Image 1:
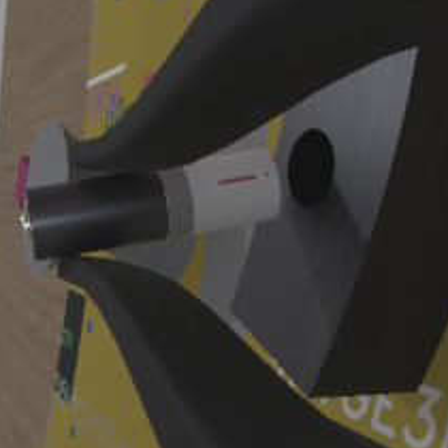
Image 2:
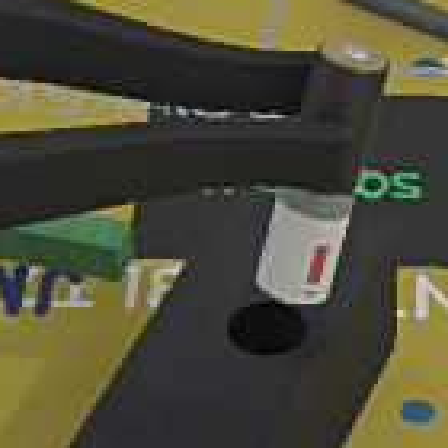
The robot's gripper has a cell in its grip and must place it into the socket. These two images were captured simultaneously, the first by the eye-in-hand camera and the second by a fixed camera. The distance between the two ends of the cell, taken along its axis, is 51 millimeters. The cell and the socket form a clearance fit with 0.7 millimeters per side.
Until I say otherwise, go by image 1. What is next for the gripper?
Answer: Tilt the cell's tail end 17° toward the top of the picture and 12° to the near side, pivoting on its leading end. Move the cell 4.6 mm toward the top of the picture and 4.2 mm to the near side. Then guide it straight in.
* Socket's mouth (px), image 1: (310, 167)
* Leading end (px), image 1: (268, 184)
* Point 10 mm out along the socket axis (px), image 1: (272, 160)
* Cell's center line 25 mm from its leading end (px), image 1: (153, 204)
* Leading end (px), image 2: (291, 287)
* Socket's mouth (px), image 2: (267, 328)
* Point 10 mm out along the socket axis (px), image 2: (266, 290)
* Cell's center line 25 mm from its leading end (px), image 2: (322, 173)
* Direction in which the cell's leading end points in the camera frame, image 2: [-0.24, 0.87, 0.43]
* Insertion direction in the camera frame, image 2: [-0.01, 0.75, 0.66]
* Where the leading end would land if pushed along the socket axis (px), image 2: (292, 314)
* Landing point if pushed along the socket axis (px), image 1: (295, 188)
